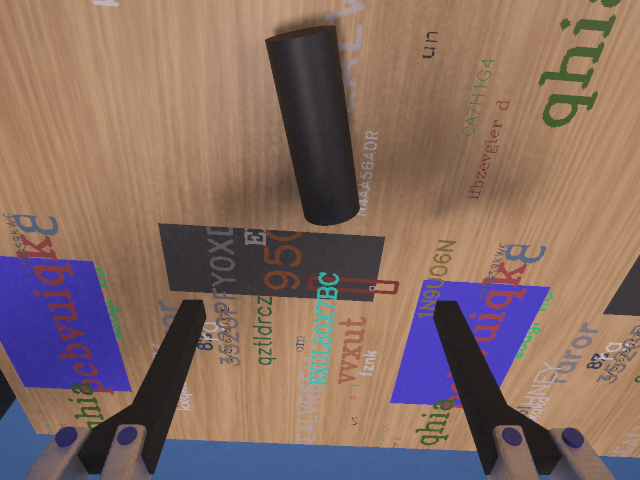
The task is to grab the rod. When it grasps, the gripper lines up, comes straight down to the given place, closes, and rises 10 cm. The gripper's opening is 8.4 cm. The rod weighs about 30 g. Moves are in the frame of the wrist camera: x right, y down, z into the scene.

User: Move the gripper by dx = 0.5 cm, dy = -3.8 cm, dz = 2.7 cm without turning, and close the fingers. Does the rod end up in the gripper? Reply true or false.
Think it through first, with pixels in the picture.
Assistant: Open fingertips: (233, 210) and (427, 211)
Their height above the table: 1.4 cm
Way in: clear.
The fingers overlap it by 1.1 cm from their tips.
Width at the pads: 2.4 cm
Once gripped, the pads press on it about 10° from head-on.
Weight: about 30 g
Center of mass: (317, 132), 3.4 cm horizontally from the middle of where it's gripped
The pads can hold that.
Answer: true

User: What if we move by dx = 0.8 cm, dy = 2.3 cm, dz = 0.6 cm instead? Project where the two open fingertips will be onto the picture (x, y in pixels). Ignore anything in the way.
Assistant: (230, 367) and (451, 367)

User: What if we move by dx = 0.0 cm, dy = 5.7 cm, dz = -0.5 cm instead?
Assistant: (200, 473) and (438, 474)

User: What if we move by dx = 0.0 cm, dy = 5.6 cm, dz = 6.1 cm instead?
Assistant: (238, 396) and (400, 397)

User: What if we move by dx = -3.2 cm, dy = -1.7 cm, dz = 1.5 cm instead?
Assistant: (136, 261) and (344, 261)

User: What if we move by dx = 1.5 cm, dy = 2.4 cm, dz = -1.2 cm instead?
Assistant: (240, 385) and (490, 385)

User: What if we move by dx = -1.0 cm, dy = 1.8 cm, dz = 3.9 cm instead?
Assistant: (207, 332) and (388, 333)

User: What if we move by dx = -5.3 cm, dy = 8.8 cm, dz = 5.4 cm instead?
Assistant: (129, 465) and (297, 466)
